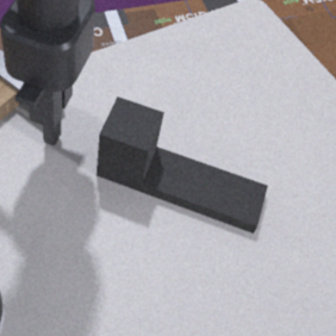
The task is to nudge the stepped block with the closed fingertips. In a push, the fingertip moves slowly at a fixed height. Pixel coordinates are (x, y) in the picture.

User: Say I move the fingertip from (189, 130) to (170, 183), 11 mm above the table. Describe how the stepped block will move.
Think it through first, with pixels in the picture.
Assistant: In the picture, it goes mostly down.
The center of mass is at (154, 159). Projected to the push's height, it's at (152, 167).
The push's line passes right of the center of mass.
Pushing down, right of the center of mass, turns it clockwise.
Answer: It slides, and turns clockwise by about 35° (seen from above).
